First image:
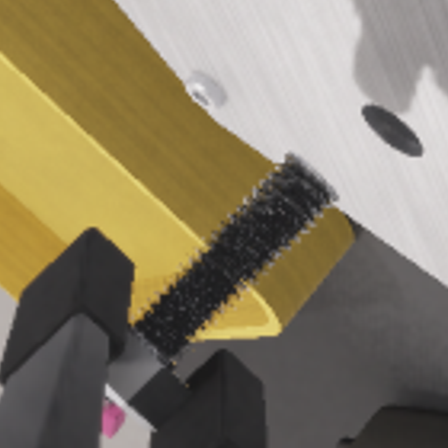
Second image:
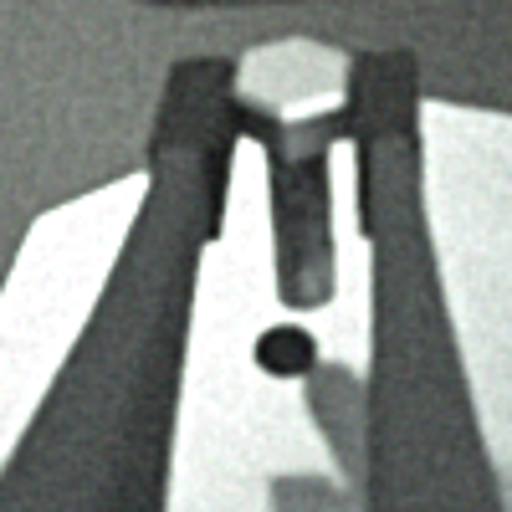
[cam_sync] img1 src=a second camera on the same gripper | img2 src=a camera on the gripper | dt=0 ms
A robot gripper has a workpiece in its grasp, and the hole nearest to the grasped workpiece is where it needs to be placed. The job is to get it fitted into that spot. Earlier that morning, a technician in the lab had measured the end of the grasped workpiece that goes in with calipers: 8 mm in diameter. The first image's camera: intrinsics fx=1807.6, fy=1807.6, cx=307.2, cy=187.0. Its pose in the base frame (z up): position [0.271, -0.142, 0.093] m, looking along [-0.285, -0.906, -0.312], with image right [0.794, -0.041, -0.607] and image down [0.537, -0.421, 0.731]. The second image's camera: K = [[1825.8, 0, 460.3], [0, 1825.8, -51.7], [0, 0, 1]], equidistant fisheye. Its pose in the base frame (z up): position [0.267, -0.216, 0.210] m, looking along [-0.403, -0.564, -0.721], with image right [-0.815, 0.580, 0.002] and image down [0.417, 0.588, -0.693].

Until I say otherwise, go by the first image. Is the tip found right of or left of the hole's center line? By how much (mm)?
left, 3.6 mm

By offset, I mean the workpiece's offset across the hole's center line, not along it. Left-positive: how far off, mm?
3.6 mm

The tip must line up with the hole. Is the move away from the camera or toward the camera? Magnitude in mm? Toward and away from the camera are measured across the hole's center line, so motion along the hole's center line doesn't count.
toward, 1.2 mm

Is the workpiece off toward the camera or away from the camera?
away from the camera

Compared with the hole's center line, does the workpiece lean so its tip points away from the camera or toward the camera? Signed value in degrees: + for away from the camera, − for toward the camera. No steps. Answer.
-12

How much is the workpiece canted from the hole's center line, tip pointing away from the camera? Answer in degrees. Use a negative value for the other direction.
-12

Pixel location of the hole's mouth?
[392, 130]

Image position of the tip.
[315, 174]

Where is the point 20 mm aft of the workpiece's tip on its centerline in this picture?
[188, 305]

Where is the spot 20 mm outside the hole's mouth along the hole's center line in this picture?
[282, 265]

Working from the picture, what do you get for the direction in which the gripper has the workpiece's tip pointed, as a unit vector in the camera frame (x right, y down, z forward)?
[0.69, -0.71, 0.11]

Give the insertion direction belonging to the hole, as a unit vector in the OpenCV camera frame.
[0.61, -0.73, 0.31]

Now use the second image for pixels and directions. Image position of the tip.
[305, 293]

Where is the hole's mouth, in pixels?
[285, 350]

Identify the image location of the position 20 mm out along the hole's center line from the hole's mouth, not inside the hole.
[271, 257]

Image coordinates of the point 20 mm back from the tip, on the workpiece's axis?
[297, 163]

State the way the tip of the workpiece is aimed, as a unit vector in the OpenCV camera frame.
[-0.01, 0.83, 0.55]

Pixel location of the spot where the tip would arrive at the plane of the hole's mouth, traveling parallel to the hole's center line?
[310, 334]

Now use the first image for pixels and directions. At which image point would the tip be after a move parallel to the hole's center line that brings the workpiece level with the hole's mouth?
[365, 113]

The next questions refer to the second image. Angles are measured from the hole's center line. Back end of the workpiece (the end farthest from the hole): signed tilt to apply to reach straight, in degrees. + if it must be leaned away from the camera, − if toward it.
-12°

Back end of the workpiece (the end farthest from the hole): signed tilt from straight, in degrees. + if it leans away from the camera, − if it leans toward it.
12°

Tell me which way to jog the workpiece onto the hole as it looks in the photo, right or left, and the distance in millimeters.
Left, 3.3 millimeters

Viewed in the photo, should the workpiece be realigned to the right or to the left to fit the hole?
Left
